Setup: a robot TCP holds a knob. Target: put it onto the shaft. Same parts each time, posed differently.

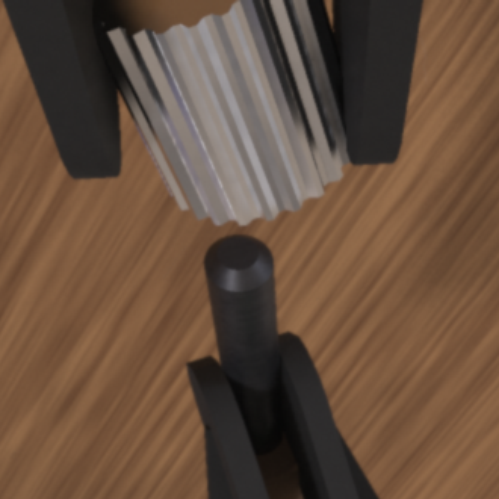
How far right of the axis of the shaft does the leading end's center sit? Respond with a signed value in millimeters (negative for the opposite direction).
3.2
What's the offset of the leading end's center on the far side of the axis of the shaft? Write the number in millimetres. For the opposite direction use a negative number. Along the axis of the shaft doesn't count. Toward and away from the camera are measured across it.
1.5
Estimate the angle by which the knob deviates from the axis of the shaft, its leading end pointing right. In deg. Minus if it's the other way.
15.3
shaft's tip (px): (237, 253)
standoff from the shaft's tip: 11.7 mm

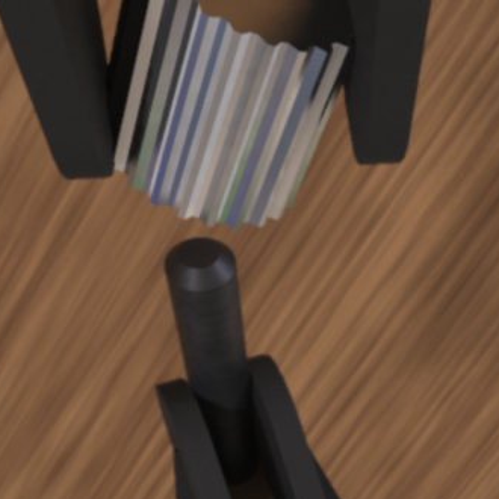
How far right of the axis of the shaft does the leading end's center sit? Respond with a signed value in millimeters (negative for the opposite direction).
1.6
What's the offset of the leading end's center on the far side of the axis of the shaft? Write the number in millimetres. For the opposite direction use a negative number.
1.6
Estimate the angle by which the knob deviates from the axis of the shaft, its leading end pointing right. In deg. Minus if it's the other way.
-20.8
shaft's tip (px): (198, 252)
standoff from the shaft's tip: 10.3 mm

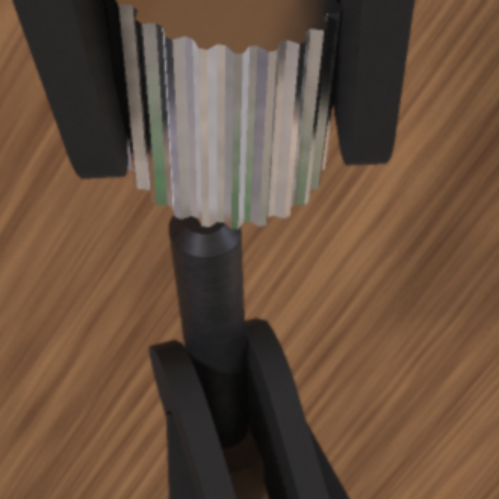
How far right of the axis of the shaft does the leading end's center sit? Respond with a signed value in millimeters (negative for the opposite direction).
2.4
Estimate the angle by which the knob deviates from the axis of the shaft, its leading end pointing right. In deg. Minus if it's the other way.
-2.8
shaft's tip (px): (204, 217)
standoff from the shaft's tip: 8.3 mm

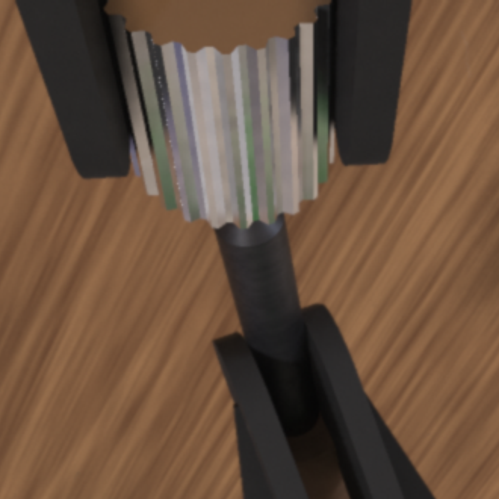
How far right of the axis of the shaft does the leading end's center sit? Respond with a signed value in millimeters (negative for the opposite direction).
0.1
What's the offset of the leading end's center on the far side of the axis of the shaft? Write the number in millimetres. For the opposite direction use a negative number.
0.0
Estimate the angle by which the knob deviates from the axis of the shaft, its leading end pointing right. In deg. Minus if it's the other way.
-5.4
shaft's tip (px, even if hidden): (245, 206)
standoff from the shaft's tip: 7.1 mm
